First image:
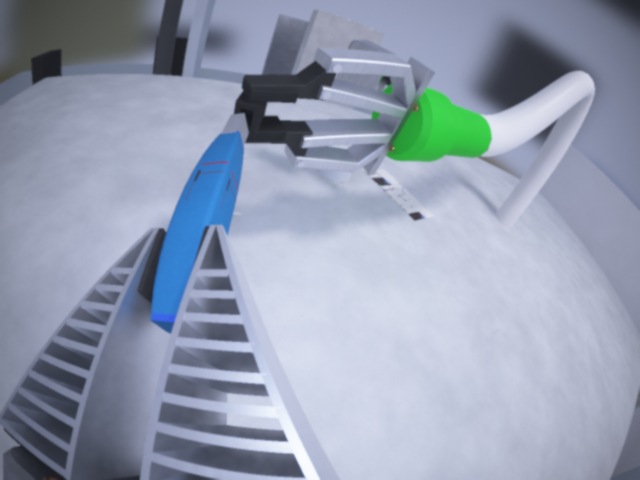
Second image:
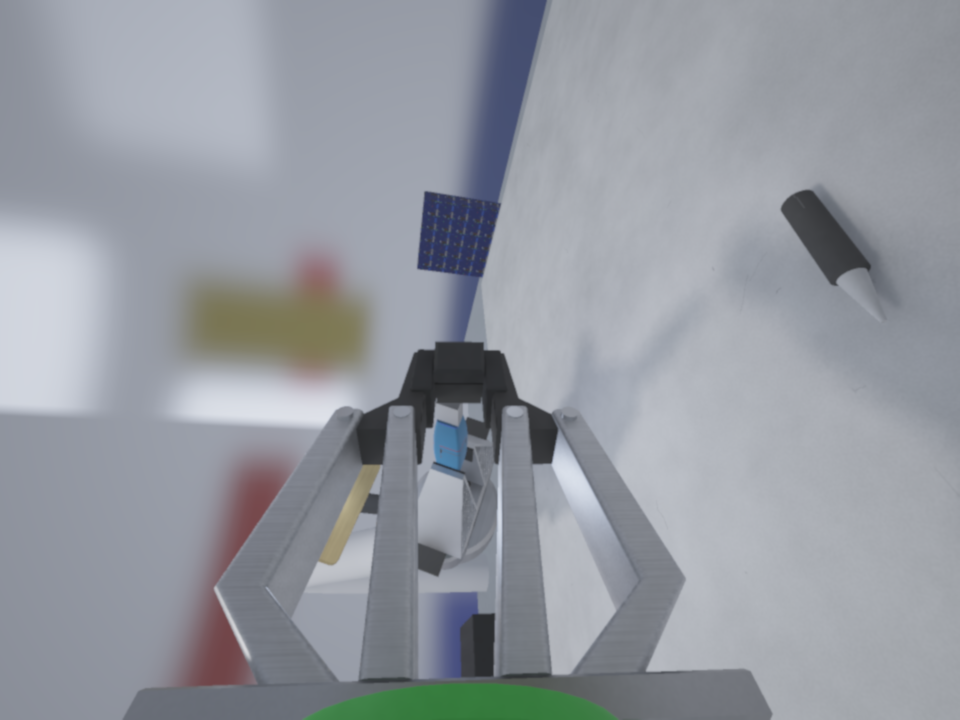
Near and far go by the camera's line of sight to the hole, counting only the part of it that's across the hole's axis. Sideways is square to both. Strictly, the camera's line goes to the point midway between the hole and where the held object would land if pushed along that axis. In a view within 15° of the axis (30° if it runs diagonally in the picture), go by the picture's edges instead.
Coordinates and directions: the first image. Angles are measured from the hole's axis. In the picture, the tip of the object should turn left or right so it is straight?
right

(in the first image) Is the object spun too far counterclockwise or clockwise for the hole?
Counterclockwise

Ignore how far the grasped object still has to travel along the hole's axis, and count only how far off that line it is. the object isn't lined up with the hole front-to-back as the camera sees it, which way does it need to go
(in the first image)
back, away from the camera
